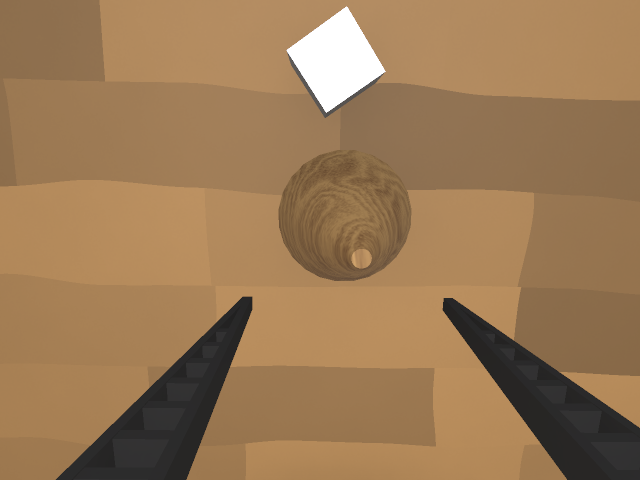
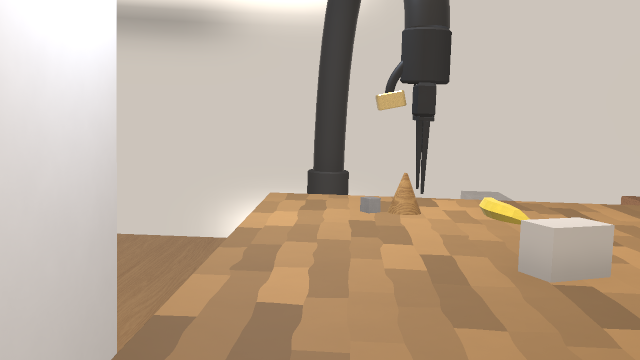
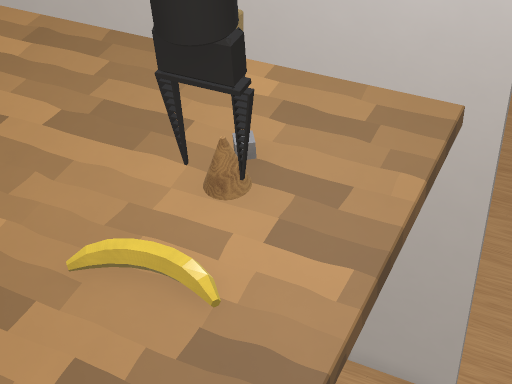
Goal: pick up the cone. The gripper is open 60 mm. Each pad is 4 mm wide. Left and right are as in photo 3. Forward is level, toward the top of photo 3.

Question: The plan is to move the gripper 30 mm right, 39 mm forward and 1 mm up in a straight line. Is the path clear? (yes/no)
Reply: yes
